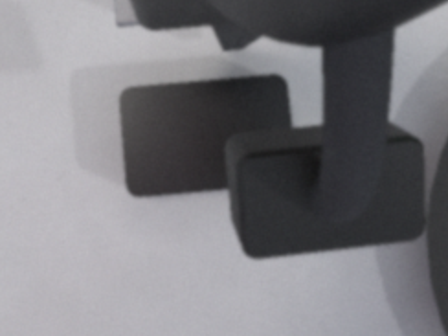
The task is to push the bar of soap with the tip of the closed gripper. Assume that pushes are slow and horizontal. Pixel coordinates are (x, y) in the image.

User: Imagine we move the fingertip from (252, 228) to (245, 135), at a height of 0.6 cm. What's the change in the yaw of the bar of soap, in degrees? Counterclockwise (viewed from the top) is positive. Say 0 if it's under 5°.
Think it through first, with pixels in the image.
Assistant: In the image, it goes mostly up.
The center of mass is at (206, 135).
The push's line passes right of the center of mass.
Pushing up, right of the center of mass, turns it counterclockwise.
Answer: 22
